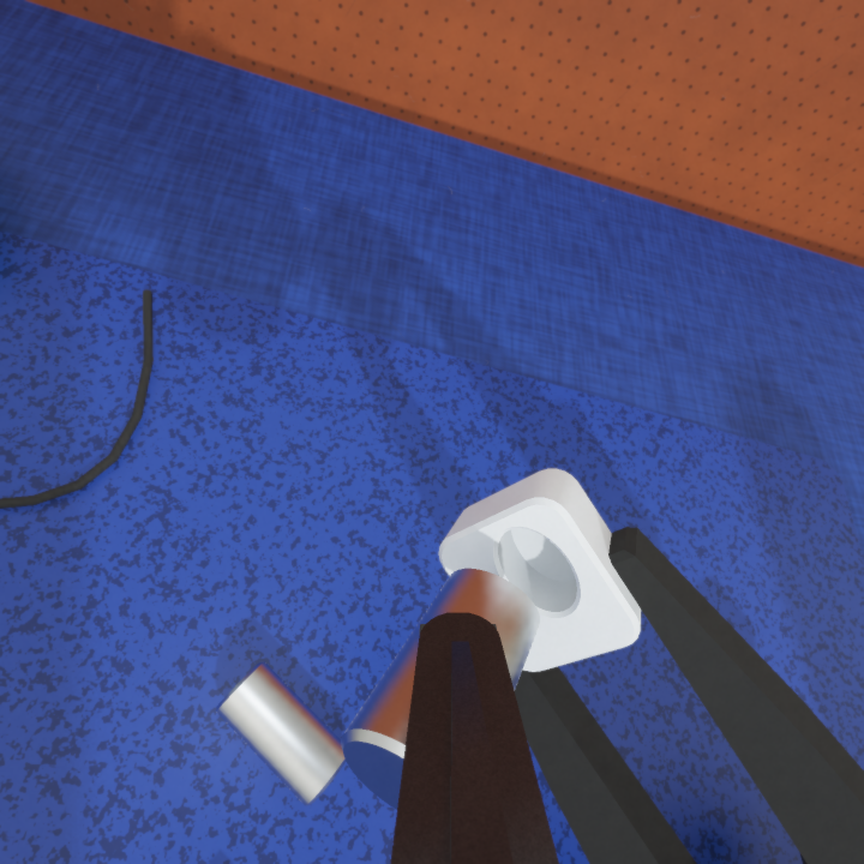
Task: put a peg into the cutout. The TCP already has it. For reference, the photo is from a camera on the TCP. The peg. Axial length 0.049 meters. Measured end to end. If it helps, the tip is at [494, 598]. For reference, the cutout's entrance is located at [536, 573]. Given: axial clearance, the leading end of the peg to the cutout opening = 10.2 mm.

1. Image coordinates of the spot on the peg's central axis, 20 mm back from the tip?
[463, 657]
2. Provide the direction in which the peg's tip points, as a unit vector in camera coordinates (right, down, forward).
[0.41, -0.34, 0.85]
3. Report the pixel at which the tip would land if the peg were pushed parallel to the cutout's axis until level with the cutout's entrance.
[505, 573]
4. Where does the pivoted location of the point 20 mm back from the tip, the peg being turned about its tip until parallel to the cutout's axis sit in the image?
[468, 658]
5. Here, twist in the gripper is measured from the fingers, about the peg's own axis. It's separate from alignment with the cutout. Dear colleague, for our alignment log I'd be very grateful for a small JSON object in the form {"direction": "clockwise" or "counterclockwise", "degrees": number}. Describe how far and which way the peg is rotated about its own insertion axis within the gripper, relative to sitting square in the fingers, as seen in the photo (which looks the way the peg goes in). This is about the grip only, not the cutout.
{"direction": "clockwise", "degrees": 16}
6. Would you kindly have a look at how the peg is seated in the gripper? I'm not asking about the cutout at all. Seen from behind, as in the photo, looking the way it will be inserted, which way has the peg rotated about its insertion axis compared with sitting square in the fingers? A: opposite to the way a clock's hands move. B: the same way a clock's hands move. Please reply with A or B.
B
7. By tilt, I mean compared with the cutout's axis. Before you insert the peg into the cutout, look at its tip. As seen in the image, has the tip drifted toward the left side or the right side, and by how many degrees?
The right side, 3 degrees
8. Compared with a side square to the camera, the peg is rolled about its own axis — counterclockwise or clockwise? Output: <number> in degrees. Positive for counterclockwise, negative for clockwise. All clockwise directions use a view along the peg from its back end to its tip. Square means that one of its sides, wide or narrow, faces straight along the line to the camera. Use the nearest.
3
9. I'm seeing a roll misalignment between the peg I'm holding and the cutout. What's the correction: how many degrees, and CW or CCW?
37° CW
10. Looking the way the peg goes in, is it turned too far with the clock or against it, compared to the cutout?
Against it
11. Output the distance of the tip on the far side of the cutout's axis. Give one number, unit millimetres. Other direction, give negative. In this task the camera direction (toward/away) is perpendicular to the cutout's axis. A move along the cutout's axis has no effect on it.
4.0
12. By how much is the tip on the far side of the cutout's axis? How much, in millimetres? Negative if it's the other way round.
4.0
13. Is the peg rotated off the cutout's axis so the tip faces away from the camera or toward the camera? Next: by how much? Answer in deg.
1° toward
